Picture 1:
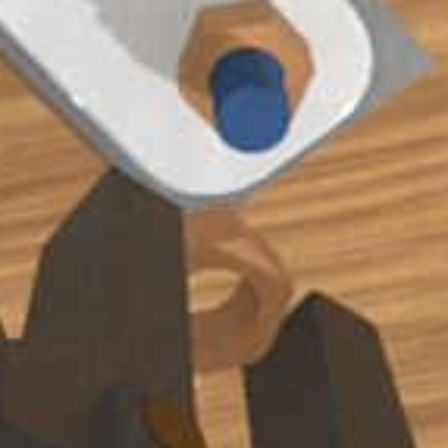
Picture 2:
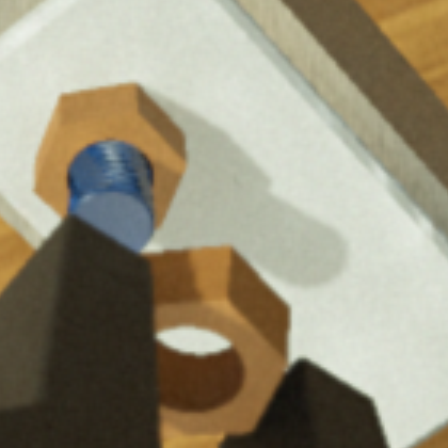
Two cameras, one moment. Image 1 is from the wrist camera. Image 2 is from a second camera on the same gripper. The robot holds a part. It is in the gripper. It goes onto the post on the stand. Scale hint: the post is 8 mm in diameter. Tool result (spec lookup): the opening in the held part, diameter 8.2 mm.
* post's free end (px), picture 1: [253, 122]
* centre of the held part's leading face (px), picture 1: [198, 271]
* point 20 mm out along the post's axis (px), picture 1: [271, 232]
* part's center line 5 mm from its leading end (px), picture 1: [208, 300]
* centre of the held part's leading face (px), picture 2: [196, 312]
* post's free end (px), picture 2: [111, 227]
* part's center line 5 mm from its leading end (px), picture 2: [191, 355]
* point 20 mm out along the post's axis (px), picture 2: [114, 361]
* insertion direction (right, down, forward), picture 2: [-0.08, -0.42, 0.90]
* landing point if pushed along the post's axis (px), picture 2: [183, 184]
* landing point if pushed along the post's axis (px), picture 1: [189, 159]
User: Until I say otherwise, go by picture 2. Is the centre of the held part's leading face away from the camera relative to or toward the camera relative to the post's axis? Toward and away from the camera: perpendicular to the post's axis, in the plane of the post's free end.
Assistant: toward
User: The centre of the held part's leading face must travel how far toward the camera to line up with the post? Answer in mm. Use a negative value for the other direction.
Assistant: -3.9
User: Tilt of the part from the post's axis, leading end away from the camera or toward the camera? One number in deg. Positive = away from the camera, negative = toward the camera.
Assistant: -4.9
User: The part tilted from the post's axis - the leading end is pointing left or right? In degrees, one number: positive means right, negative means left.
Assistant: 8.0
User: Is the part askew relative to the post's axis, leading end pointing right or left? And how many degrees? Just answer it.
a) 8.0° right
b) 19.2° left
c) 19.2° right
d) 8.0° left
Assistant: a
